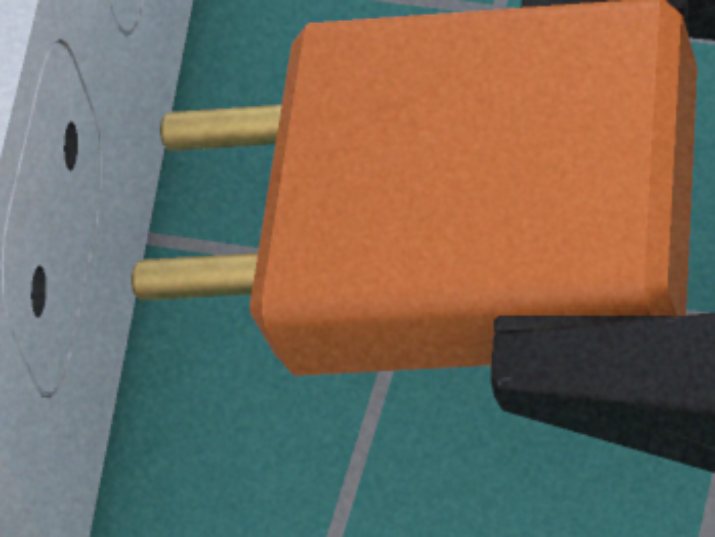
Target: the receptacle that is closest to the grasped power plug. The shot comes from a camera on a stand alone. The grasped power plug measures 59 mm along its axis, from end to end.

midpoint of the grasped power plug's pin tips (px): (151, 204)
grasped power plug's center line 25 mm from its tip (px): (372, 190)
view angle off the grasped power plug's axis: 69.3 degrees
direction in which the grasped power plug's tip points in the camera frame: [-0.99, 0.08, 0.14]
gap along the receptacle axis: 1.05 cm
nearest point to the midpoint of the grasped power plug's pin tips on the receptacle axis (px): (150, 217)
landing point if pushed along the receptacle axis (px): (56, 205)
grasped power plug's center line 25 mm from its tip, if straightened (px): (378, 204)
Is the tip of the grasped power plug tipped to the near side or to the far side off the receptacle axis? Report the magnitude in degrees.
far side, 6.3 degrees
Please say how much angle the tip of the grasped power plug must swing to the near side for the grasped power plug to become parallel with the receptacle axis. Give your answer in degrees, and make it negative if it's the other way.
6.3
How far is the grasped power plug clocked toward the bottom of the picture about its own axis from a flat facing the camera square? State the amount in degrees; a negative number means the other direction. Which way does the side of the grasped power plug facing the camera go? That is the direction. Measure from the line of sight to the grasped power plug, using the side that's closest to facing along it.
-33.1
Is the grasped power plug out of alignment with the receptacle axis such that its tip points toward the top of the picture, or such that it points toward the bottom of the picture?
down
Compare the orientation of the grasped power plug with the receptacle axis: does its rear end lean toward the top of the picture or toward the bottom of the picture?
up
